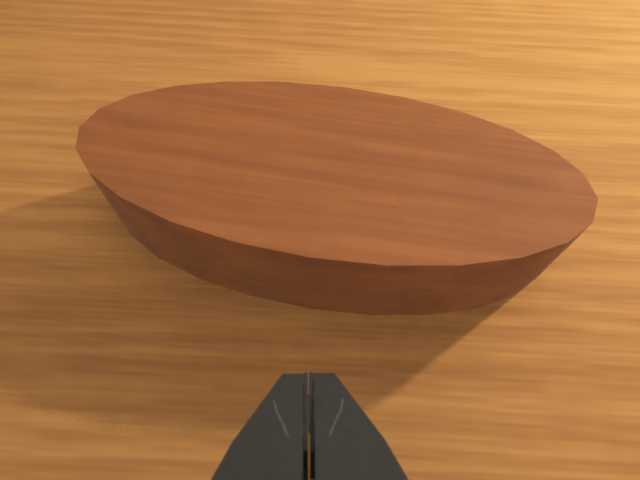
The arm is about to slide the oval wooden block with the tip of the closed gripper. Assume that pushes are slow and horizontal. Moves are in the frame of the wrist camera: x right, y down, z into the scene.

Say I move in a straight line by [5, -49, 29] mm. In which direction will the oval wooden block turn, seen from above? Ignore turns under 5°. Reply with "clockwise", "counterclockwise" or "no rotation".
no rotation

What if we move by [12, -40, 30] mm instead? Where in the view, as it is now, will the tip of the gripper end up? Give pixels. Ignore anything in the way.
[345, 238]

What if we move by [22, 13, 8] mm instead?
[386, 421]
